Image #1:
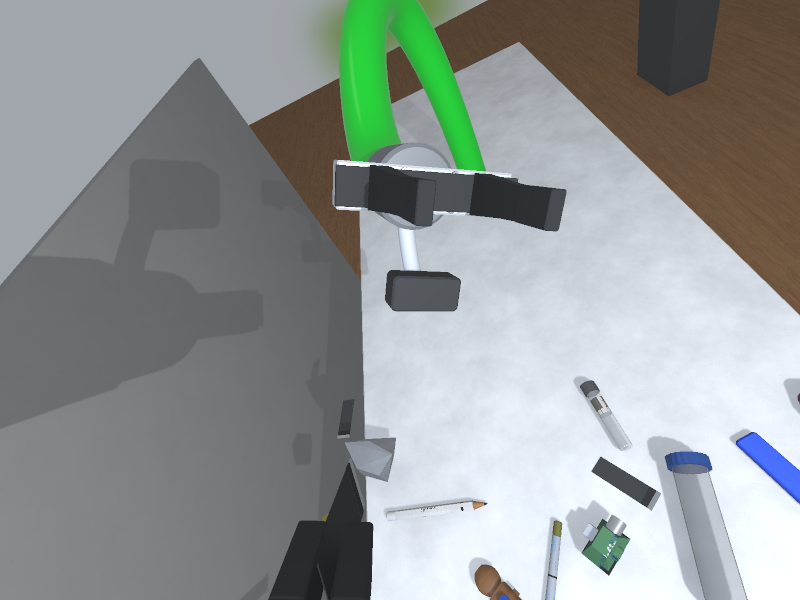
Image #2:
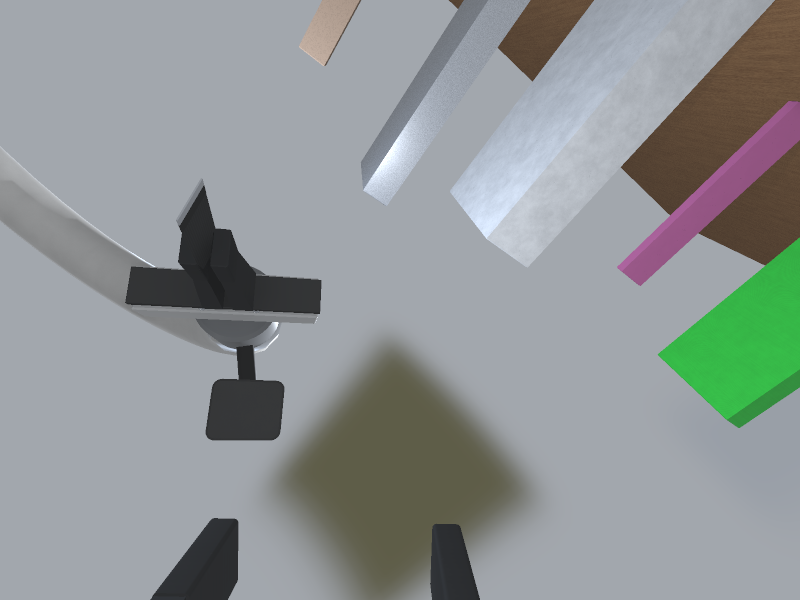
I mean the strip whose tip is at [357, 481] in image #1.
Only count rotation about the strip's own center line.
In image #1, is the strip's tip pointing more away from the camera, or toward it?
away
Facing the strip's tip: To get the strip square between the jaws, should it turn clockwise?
no
